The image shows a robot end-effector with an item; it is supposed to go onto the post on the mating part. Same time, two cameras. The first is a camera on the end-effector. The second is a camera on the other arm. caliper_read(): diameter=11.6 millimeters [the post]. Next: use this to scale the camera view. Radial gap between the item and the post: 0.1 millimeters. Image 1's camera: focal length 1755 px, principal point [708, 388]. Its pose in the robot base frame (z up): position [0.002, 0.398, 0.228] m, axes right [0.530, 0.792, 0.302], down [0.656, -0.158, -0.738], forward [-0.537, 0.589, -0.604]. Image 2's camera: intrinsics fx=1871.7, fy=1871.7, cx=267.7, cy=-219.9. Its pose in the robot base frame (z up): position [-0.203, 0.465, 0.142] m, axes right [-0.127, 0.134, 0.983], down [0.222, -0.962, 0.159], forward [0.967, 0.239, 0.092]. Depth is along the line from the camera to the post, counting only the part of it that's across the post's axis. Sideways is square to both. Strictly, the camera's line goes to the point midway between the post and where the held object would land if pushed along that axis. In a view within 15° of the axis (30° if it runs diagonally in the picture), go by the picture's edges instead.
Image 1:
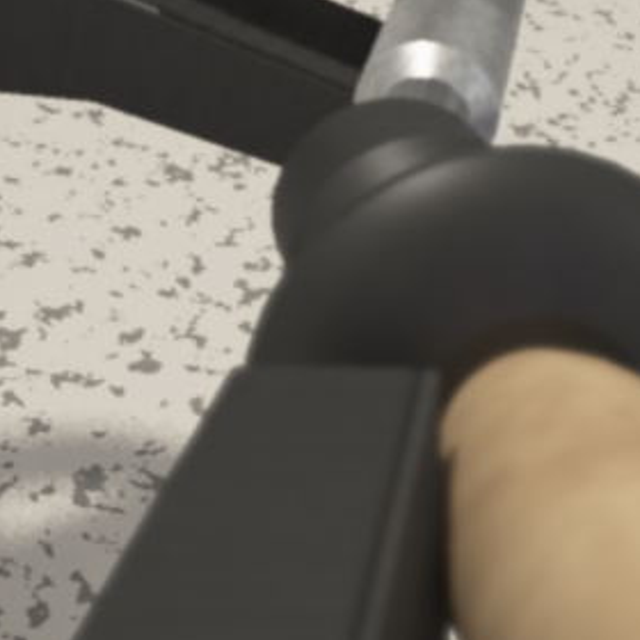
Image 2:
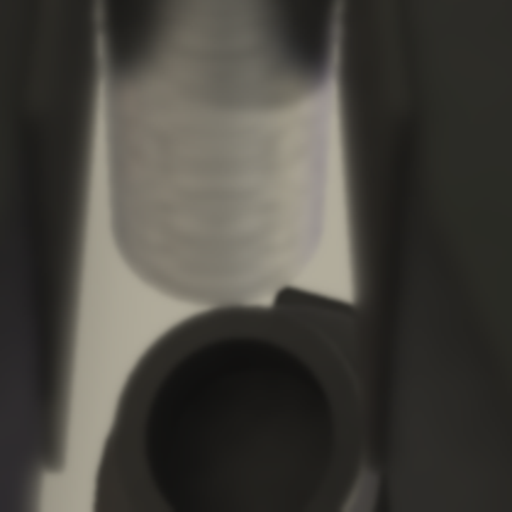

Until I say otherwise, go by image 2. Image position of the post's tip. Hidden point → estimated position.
[217, 235]

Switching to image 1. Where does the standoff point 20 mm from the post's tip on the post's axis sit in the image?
[389, 227]

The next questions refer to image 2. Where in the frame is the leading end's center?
[238, 434]

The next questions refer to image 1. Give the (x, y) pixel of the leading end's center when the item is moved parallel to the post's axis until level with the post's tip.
[423, 103]

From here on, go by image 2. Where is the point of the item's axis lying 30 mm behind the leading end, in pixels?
[287, 506]

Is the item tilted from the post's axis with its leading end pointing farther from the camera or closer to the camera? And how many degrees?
Closer, 20 degrees

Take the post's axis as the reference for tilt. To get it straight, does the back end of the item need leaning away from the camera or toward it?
Toward the camera

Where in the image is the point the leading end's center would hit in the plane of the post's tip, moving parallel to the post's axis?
[243, 242]

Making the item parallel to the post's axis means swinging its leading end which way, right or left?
Right

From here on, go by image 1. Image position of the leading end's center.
[388, 208]

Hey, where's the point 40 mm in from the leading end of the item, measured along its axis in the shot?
[573, 503]

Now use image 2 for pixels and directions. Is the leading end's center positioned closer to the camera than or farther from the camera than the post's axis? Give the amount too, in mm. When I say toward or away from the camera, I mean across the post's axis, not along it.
Closer, 0.5 mm

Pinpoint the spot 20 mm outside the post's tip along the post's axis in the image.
[216, 427]

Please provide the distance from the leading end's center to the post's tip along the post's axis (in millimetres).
20.0 mm

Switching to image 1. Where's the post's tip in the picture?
[424, 121]

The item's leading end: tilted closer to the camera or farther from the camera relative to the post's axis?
Farther

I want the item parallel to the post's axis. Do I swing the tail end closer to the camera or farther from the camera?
Farther
